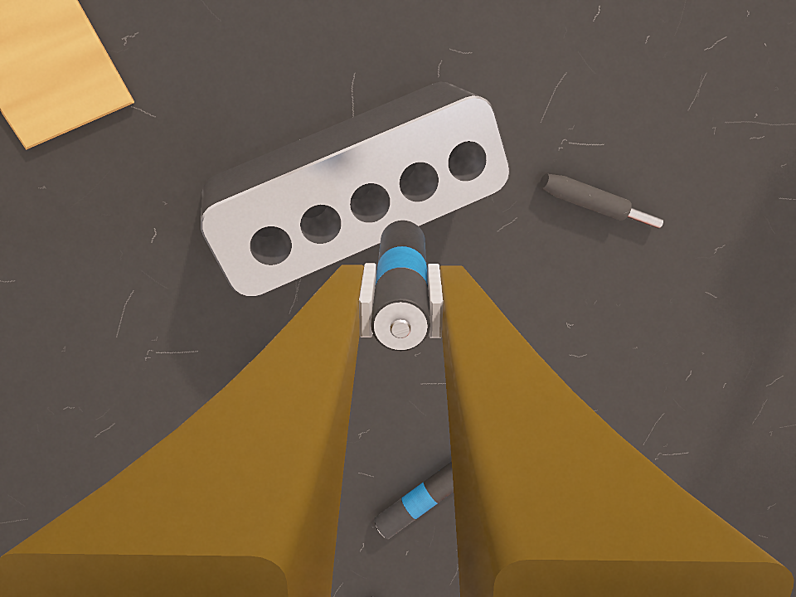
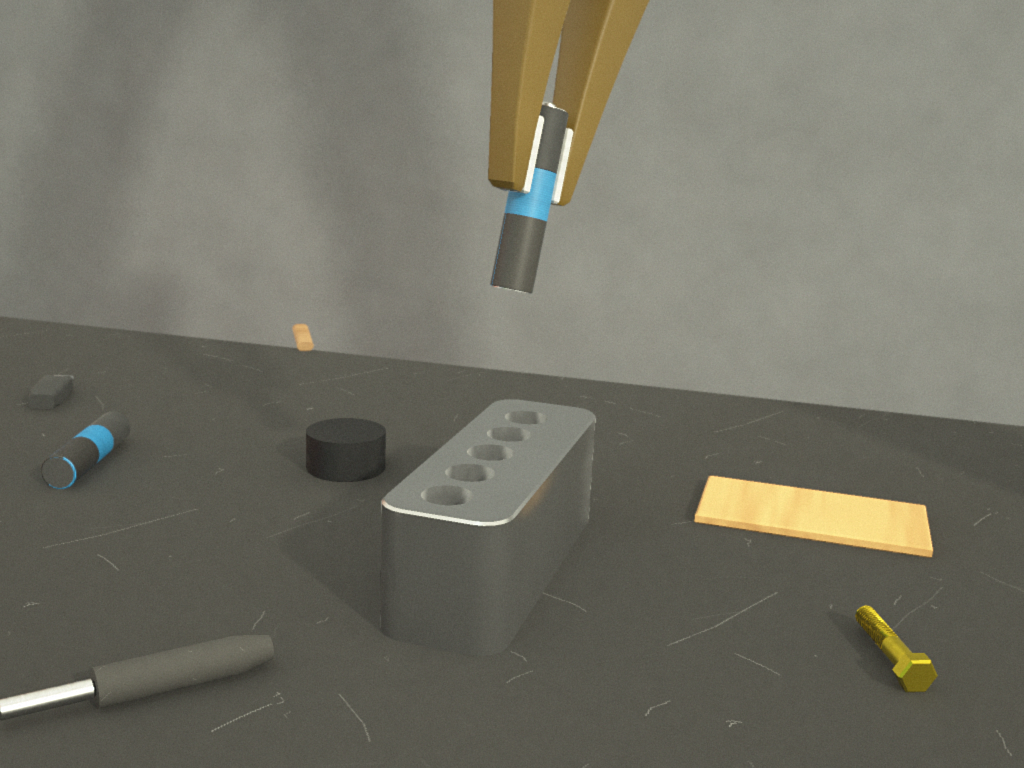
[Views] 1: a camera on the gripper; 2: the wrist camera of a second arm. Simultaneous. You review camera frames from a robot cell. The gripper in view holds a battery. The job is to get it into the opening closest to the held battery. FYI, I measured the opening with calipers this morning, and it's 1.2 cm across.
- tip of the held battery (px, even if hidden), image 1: (402, 240)
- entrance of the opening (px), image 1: (370, 203)
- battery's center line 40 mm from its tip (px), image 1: (400, 316)
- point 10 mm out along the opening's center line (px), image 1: (377, 213)
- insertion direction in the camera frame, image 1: [-0.24, -0.40, 0.88]
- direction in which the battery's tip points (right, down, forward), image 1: [0.01, -0.41, 0.91]
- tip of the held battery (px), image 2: (511, 290)
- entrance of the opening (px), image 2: (490, 452)
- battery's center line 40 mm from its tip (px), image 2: (544, 125)
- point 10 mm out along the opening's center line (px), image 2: (492, 414)
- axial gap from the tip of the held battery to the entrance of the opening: 42.2 mm
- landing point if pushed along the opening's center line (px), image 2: (503, 454)
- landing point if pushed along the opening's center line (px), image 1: (366, 192)

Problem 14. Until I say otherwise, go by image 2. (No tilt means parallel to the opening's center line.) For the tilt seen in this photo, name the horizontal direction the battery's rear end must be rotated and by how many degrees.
Left, 9°

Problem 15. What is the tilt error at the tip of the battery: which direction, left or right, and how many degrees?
Left, 9°

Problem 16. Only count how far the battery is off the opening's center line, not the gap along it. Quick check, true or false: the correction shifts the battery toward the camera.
False

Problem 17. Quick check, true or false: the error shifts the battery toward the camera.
True

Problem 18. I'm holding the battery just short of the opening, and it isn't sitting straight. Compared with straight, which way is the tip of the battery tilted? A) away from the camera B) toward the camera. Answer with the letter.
B

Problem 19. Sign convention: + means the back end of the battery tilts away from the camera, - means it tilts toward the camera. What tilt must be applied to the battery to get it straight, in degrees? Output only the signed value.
-12
